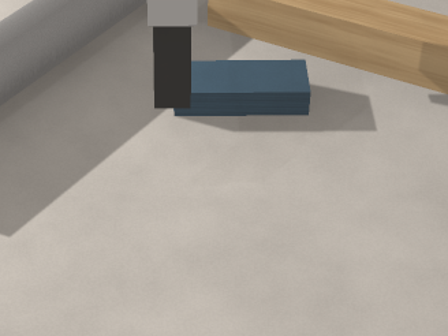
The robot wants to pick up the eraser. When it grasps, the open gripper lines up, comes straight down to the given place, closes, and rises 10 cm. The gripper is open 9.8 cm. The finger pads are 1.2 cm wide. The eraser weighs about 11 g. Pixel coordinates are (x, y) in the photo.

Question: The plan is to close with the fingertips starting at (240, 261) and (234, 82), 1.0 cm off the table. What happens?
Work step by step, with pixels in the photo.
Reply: Way in: a finger hits the eraser at (219, 76).
Answer: A finger hits the eraser on the way in.
